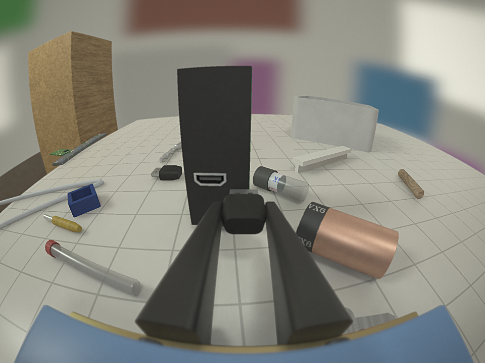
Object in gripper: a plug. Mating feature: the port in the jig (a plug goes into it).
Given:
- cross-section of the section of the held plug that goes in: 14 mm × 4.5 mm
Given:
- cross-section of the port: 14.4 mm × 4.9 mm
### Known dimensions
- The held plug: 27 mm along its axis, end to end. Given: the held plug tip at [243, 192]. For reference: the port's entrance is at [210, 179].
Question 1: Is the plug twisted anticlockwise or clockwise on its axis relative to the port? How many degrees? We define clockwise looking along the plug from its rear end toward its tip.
0.7° anticlockwise
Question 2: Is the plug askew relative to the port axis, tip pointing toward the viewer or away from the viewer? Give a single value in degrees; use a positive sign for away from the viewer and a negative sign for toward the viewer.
0.4
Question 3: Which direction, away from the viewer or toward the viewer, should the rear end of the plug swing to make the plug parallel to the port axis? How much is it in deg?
0.4° away
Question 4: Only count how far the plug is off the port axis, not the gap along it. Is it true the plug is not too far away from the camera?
No
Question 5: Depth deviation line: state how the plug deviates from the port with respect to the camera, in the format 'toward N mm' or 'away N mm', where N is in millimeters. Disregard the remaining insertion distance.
away 2.5 mm
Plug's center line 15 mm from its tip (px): [243, 209]
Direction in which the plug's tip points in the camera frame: [0.00, -0.45, 0.90]
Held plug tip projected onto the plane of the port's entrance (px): [244, 190]
